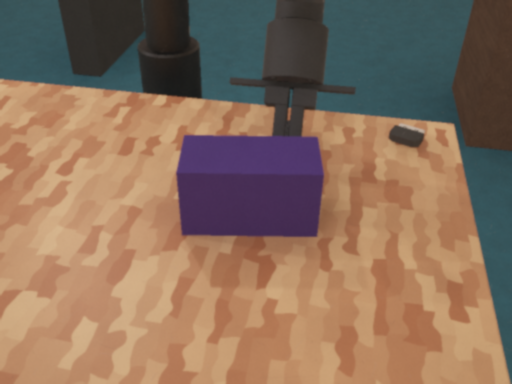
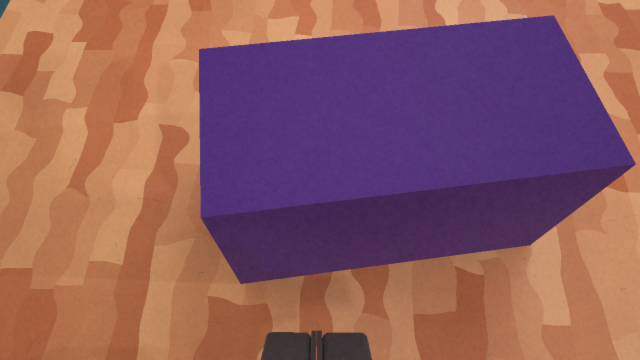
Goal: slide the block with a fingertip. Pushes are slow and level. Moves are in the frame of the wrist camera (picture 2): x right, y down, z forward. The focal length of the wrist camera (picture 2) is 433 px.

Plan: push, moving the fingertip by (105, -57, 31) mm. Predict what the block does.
It slides, and turns counterclockwise by about 15° (seen from above).

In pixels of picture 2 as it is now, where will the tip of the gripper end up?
(607, 167)
